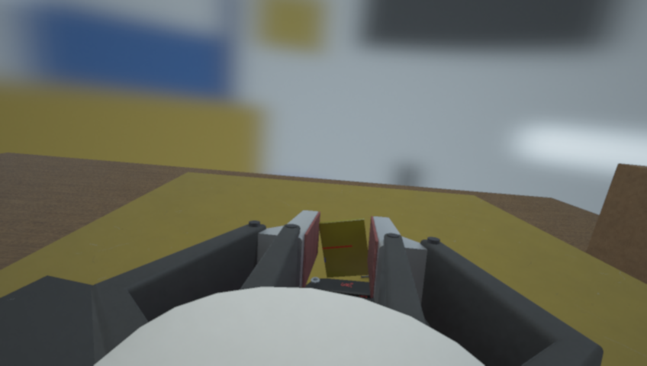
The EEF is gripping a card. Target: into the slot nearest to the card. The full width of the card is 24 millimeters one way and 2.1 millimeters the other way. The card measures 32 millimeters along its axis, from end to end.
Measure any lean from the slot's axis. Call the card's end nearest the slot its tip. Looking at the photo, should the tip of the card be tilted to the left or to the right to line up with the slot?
To the left.

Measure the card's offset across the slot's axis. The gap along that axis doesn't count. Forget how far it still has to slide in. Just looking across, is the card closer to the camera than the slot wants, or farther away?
farther away

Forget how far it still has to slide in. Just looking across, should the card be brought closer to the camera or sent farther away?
closer
